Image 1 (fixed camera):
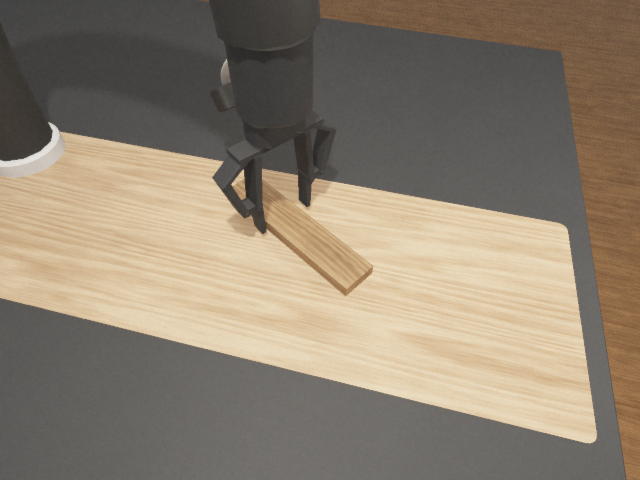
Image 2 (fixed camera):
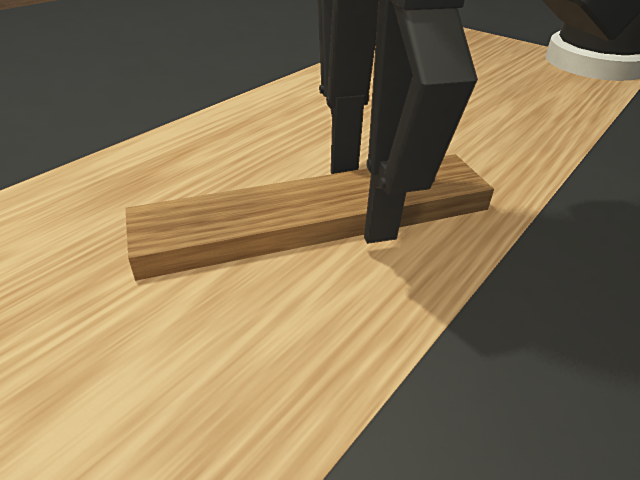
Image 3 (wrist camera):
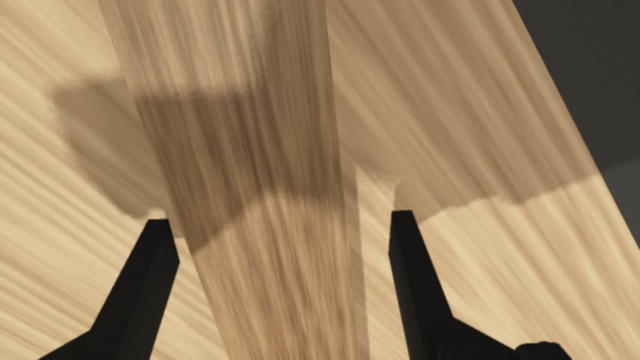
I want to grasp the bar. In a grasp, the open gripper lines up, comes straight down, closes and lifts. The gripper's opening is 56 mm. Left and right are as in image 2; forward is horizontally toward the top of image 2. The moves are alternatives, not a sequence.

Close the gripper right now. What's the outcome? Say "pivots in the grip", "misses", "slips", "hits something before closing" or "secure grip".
secure grip

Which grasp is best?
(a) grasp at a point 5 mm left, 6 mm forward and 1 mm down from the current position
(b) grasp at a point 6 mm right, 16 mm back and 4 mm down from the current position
(a)

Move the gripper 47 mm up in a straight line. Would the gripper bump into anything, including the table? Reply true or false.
false

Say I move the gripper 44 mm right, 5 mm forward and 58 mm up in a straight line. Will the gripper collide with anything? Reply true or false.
false

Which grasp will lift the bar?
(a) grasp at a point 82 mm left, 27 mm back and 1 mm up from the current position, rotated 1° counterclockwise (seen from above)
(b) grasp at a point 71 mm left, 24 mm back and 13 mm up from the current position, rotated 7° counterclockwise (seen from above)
(a)

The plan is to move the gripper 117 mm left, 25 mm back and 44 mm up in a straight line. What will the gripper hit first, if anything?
Nothing

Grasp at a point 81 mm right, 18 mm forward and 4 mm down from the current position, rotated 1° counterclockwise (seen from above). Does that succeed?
No

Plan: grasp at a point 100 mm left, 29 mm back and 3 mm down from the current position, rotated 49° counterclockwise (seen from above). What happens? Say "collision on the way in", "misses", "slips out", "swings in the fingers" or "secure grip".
collision on the way in

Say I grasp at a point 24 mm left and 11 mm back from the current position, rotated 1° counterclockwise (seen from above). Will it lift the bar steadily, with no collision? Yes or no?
Yes

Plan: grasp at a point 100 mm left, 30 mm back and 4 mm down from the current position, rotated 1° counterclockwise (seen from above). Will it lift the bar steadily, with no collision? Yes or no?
Yes

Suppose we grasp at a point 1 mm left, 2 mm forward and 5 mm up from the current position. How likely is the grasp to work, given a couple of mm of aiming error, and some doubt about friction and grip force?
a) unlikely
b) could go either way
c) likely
b

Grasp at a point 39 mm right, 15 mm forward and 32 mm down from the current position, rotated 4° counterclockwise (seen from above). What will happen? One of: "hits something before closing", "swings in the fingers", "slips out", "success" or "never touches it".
hits something before closing
